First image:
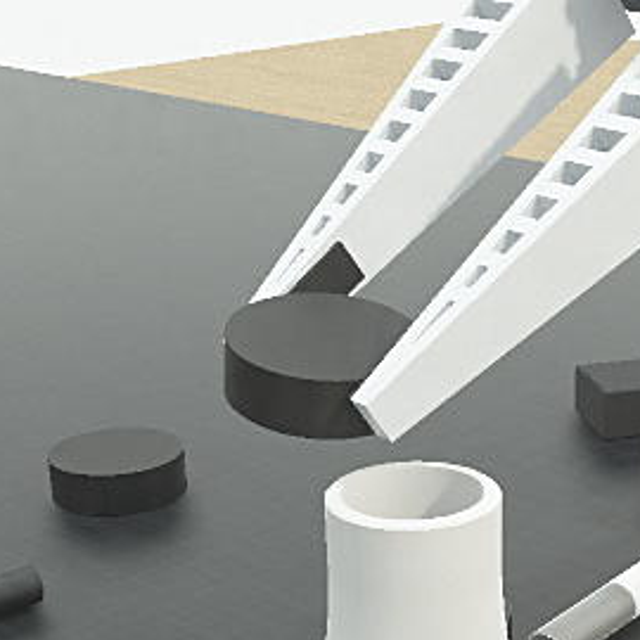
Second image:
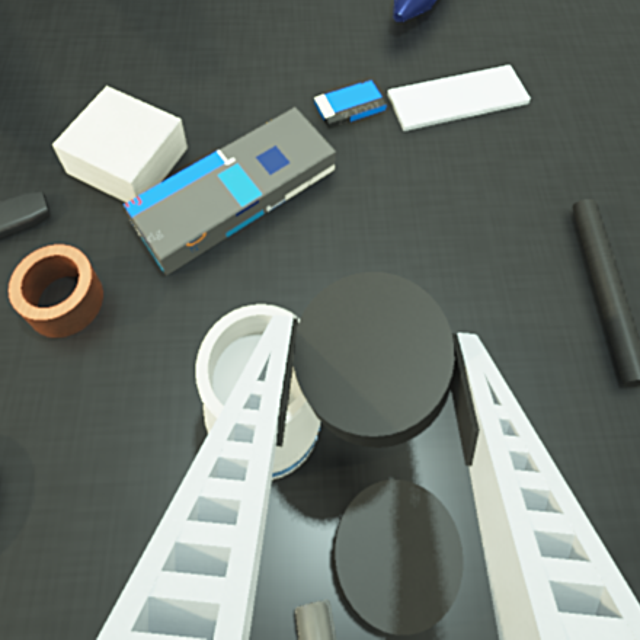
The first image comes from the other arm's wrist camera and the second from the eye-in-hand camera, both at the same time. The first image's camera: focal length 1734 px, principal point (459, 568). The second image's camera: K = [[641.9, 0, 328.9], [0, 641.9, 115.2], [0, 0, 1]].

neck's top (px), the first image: (412, 492)
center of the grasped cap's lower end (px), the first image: (321, 392)
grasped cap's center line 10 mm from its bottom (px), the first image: (324, 344)
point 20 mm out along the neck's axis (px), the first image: (409, 385)
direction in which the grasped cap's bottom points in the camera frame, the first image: [-0.09, 0.83, 0.54]
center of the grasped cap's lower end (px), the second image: (375, 364)
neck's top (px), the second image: (258, 363)
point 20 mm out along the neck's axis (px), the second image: (255, 338)
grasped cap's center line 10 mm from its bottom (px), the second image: (372, 350)
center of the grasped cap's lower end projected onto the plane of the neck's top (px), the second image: (371, 376)
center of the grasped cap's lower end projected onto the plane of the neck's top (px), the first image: (324, 447)

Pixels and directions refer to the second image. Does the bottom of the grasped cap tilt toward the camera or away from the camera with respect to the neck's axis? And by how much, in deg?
0°

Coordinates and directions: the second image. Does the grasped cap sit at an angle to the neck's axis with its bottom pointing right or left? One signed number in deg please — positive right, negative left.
11

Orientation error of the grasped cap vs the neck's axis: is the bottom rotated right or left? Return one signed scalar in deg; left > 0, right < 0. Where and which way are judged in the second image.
-11
